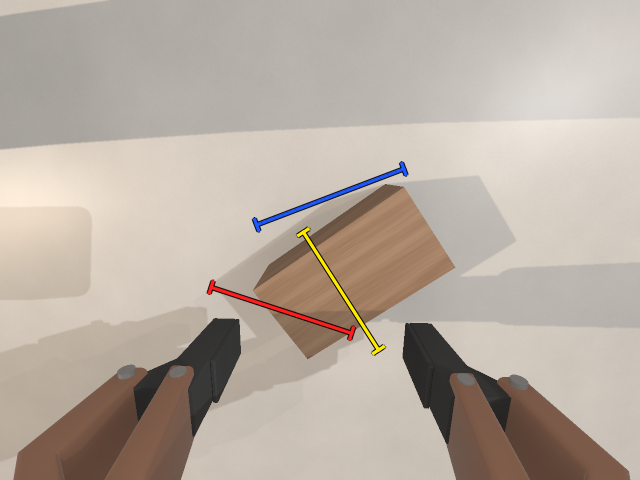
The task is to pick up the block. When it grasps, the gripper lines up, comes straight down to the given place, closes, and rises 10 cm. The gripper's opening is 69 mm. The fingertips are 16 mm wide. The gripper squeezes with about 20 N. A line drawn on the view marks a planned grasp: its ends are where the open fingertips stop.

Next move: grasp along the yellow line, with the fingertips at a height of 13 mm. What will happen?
It's held firmly, and lifts cleanly.

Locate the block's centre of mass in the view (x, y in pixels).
[348, 265]
